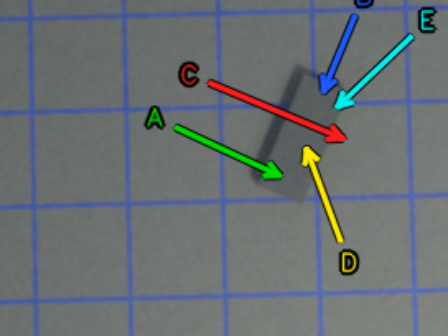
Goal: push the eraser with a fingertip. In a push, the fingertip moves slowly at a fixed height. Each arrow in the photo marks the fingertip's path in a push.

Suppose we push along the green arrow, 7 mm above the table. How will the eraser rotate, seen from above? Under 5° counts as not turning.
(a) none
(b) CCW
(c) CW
b
